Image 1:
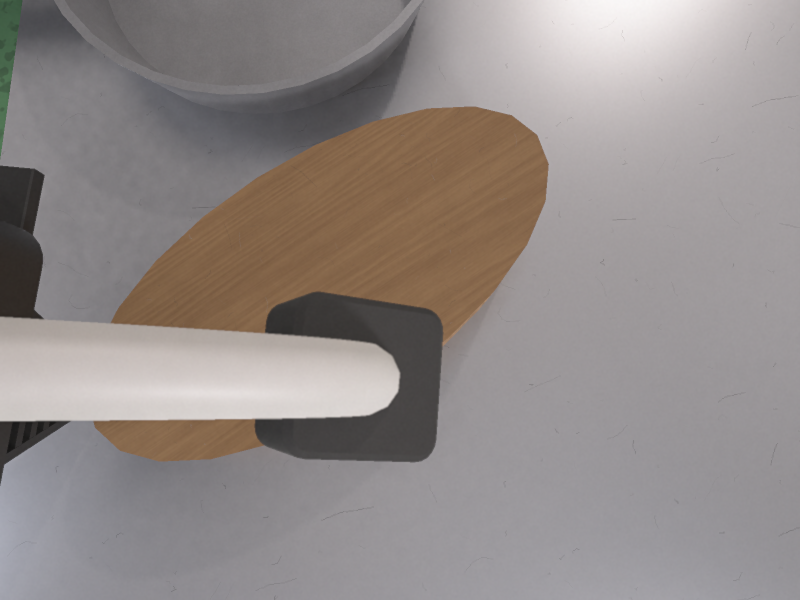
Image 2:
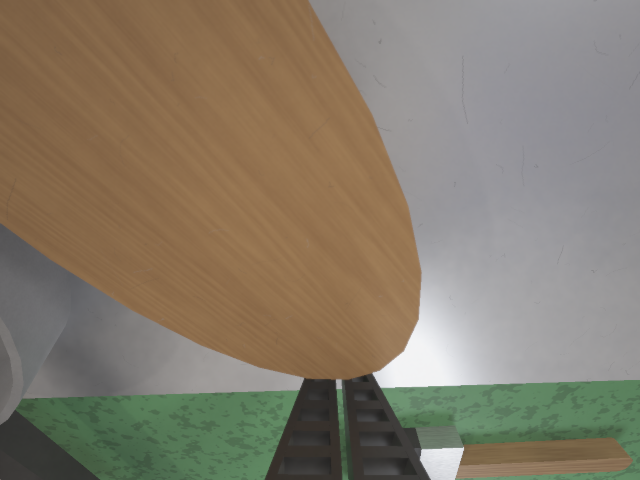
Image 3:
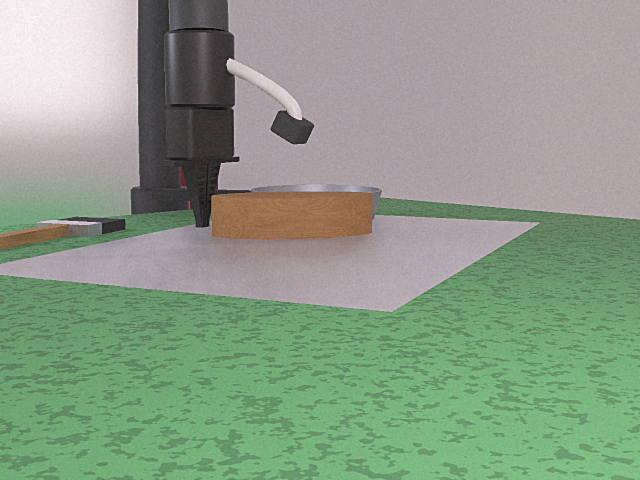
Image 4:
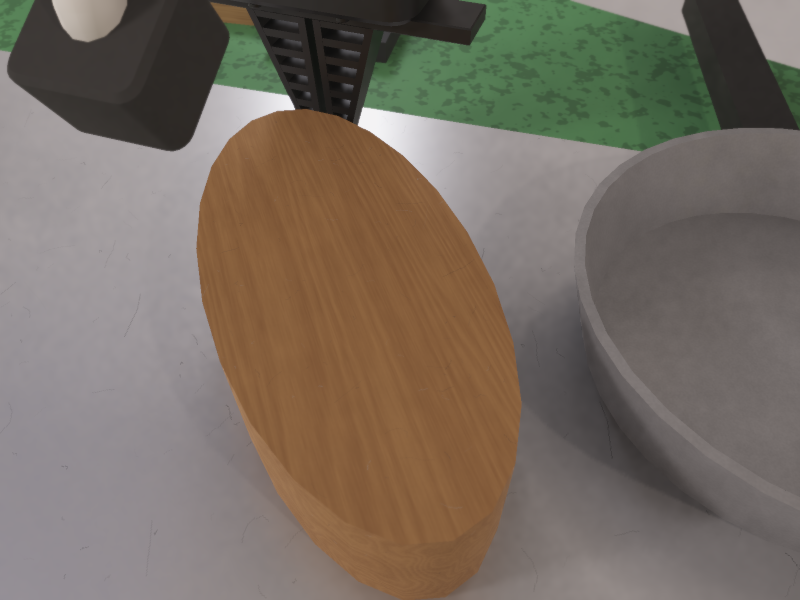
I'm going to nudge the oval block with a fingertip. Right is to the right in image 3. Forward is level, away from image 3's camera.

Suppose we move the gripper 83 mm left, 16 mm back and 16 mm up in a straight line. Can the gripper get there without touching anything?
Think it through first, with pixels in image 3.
Path of the gripper's tip: [202, 226] to [123, 213]
Height above the table: 7 mm to 24 mm
Nothing is in the way.
Answer: Yes.
